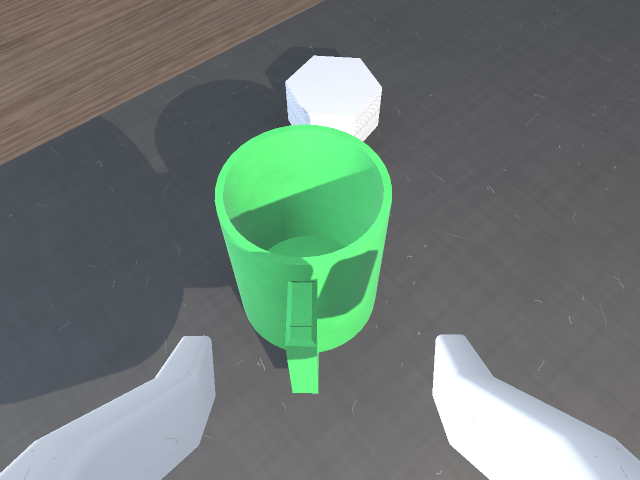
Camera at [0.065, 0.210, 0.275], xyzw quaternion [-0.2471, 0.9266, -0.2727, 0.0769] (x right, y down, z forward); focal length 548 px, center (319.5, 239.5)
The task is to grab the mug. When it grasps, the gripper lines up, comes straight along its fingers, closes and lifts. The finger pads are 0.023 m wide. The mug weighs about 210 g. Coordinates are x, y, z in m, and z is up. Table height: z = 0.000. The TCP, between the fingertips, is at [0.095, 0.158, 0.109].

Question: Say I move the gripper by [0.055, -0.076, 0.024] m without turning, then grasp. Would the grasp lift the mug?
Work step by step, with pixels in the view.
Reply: Open fingertips: [203, 102] and [390, 100]
Their height above the table: 0.133 m
Way in: clear.
Between the pads: nothing. They close 0.043 m to the side of it.
Answer: No

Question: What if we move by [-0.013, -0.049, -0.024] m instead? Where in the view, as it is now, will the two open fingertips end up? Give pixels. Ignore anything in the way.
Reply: [327, 301] and [506, 300]

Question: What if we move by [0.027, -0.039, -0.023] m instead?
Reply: [226, 272] and [401, 271]

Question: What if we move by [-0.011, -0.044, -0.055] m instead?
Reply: [317, 340] and [478, 339]
